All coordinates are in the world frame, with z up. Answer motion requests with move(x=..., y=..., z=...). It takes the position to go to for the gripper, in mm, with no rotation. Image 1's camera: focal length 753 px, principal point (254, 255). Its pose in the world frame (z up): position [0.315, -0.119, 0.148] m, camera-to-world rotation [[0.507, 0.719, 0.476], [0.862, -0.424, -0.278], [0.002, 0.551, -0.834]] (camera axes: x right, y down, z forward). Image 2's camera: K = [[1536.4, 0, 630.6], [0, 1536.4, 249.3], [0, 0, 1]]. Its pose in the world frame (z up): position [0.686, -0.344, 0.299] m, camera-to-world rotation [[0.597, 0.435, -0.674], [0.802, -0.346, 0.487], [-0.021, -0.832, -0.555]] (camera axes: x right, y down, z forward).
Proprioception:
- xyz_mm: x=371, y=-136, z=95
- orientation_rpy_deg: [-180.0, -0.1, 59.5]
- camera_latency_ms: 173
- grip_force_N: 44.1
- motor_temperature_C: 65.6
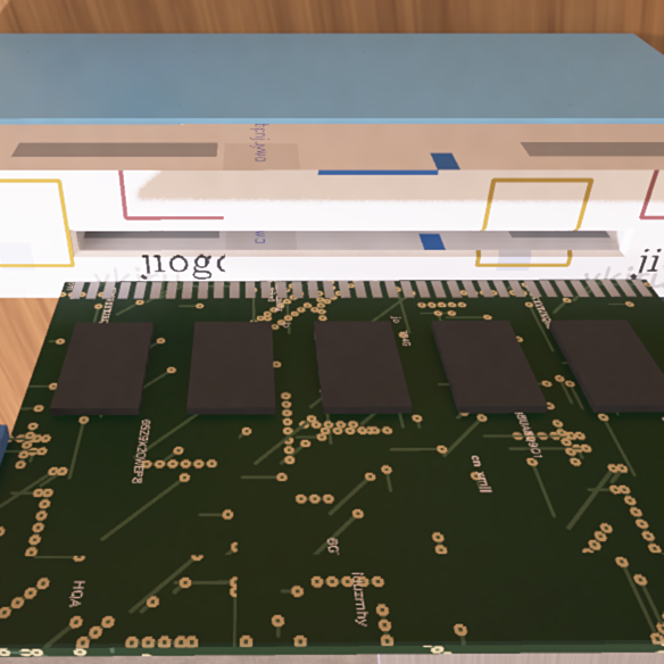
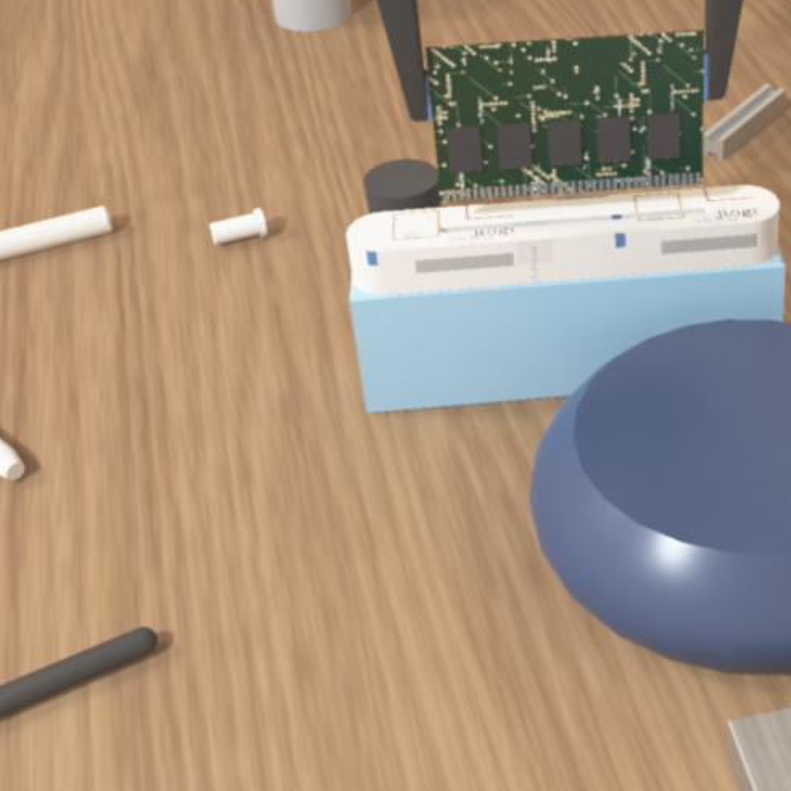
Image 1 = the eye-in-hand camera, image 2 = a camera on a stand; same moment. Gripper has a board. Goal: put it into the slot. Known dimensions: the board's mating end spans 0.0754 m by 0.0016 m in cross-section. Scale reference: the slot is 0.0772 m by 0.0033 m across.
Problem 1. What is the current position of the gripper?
x=371, y=-136, z=95

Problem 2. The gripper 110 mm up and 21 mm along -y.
move(x=371, y=-157, z=205)
